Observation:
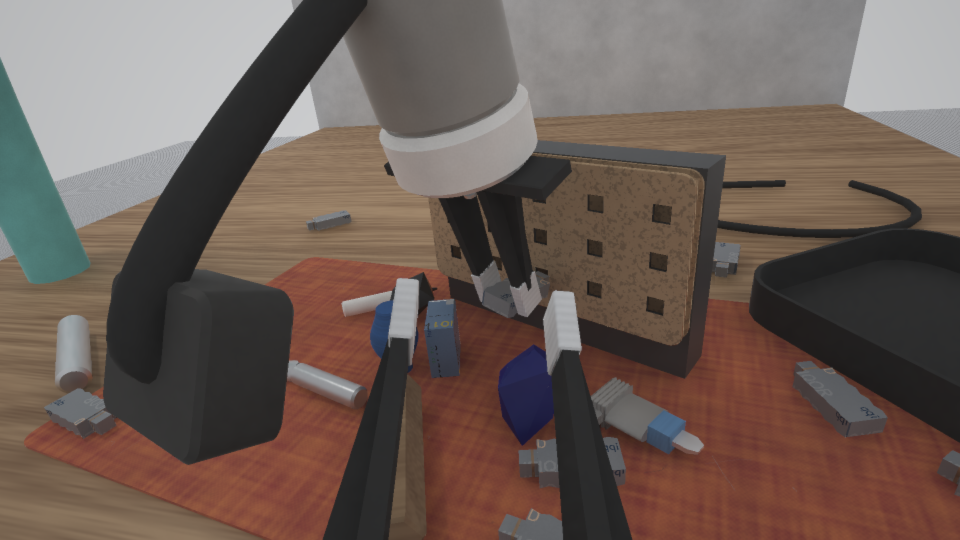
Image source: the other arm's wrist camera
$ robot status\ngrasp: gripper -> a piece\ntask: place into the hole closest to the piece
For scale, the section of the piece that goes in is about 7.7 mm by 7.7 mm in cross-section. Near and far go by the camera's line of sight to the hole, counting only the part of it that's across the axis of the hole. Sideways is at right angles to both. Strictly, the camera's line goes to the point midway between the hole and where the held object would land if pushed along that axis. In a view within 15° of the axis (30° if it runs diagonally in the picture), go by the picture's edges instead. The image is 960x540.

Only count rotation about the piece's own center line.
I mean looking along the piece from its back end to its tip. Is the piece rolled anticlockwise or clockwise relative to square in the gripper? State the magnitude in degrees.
Clockwise, 9 degrees

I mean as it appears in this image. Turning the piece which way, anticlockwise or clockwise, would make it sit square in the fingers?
Anticlockwise
